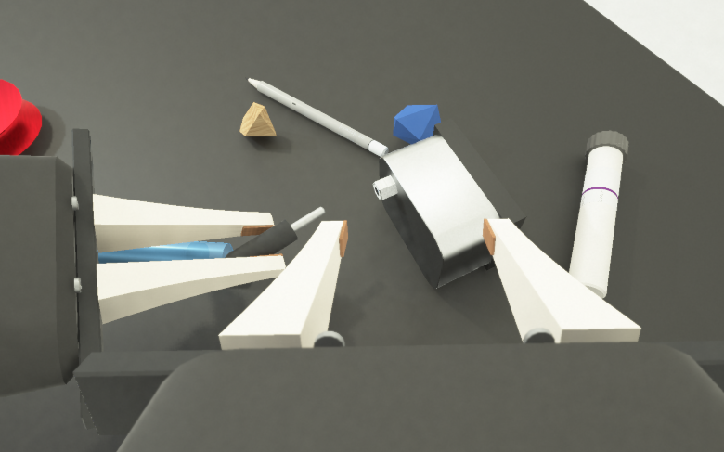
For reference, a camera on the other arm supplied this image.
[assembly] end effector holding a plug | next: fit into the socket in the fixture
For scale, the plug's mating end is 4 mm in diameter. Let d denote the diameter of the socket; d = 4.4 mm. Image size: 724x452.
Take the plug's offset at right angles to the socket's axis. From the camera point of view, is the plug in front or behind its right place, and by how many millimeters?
Behind, 4 mm
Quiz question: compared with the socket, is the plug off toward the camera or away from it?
Away from it
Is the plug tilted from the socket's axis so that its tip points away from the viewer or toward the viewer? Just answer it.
away
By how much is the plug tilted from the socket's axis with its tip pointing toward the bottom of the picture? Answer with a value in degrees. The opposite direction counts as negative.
-9
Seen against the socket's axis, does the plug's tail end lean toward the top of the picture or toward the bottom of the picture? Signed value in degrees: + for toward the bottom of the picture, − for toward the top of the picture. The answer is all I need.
+9
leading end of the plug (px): (323, 209)
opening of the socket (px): (377, 191)
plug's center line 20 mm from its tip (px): (287, 231)
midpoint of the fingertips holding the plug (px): (277, 243)
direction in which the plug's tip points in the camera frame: [0.77, -0.53, 0.36]
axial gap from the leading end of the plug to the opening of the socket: 27 mm
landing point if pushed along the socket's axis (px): (373, 188)
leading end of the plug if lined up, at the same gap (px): (325, 212)
